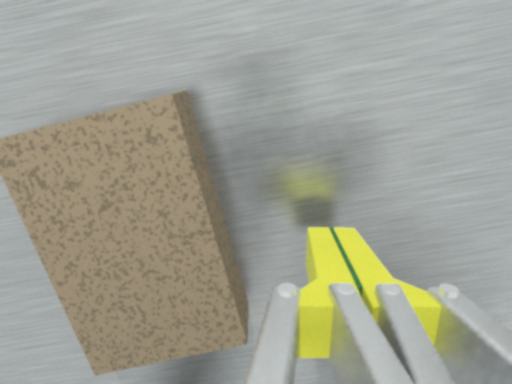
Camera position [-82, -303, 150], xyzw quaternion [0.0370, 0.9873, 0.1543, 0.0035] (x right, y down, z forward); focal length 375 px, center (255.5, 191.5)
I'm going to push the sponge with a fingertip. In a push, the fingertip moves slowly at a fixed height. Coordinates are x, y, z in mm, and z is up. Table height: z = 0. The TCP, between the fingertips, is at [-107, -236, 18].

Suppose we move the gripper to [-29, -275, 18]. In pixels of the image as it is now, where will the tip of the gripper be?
[111, 164]

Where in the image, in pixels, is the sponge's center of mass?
[139, 236]

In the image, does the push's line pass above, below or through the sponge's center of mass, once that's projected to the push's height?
Above it

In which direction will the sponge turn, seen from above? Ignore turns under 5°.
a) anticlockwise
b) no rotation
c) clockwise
a
